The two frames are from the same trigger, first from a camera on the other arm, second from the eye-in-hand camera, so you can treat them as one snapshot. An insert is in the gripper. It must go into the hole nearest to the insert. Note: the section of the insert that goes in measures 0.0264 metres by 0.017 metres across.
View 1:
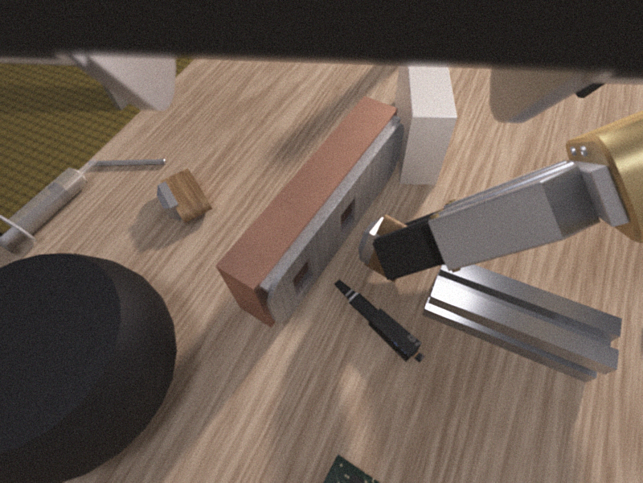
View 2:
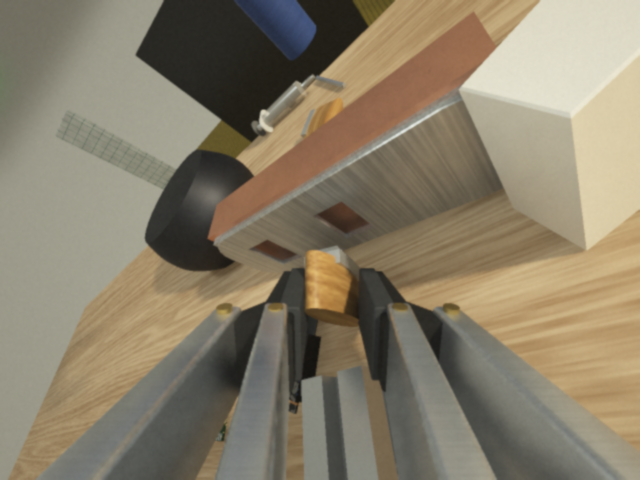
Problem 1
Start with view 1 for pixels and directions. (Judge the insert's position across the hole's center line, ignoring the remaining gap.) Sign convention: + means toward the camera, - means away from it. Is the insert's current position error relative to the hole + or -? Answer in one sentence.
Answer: The error is +.

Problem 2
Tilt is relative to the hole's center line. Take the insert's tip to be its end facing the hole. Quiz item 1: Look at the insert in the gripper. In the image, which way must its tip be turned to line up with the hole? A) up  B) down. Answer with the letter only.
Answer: B

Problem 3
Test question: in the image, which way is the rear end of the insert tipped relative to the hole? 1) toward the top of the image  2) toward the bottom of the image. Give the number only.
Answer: 2

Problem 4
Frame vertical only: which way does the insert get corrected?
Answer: Toward the top

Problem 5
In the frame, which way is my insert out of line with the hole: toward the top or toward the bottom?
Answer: bottom

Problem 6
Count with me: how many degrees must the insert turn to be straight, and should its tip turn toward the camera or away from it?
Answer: 3.2 degrees, away from the camera.
